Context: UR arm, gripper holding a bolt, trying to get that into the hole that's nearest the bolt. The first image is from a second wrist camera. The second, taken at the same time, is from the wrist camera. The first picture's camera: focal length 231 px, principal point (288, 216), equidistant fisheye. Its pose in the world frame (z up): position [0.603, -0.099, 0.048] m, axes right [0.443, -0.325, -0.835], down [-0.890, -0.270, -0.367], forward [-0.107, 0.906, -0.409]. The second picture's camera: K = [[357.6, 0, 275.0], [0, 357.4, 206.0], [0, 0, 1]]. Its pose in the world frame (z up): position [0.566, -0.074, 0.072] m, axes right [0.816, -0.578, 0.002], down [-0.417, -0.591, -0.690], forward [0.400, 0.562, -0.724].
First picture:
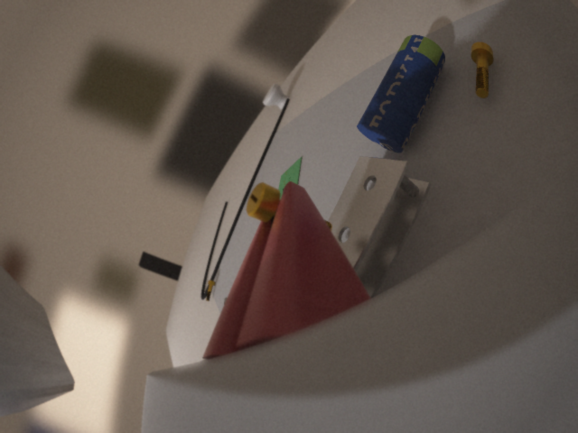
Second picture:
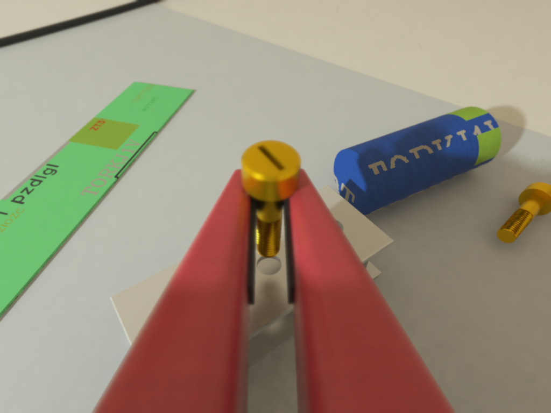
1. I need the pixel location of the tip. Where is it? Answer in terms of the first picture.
(327, 229)
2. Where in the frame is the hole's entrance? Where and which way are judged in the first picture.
(344, 234)
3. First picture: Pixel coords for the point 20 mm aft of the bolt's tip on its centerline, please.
(282, 210)
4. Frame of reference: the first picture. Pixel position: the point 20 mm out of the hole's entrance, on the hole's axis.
(303, 215)
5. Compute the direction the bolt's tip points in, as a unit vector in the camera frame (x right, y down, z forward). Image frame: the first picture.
[0.82, 0.34, 0.46]
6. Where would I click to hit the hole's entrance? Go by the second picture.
(269, 264)
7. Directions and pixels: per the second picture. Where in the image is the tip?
(268, 248)
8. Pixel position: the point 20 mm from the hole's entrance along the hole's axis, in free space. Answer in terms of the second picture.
(268, 215)
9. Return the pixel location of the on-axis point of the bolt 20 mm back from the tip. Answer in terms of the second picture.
(270, 195)
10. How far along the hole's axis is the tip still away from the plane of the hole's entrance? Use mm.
9.3 mm
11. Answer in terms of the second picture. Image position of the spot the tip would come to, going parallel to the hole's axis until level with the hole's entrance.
(268, 269)
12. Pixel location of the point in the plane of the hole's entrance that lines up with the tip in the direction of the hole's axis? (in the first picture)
(344, 237)
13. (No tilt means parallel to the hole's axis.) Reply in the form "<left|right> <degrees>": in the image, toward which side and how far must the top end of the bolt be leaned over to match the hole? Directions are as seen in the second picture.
left 2
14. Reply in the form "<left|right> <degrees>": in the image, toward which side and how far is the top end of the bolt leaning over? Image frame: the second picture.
right 2
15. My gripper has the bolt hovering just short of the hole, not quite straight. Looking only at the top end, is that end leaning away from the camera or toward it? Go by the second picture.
Toward the camera.
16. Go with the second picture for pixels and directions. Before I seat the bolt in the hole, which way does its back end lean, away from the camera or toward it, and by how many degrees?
Toward the camera, by 3 degrees.
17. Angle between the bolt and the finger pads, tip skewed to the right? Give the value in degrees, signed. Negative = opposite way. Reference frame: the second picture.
-2
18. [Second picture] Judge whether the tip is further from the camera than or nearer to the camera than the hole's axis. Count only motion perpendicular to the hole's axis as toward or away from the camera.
nearer
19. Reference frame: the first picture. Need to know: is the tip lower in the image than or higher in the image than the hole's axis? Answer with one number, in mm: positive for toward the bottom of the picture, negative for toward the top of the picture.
+1.0
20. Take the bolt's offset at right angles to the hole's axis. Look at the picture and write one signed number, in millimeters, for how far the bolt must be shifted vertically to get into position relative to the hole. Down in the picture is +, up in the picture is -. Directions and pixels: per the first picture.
-1.0 mm
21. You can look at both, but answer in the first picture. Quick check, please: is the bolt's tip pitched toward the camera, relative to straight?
No
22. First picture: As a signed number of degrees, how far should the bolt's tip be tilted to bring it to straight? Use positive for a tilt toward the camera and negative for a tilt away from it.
+4°
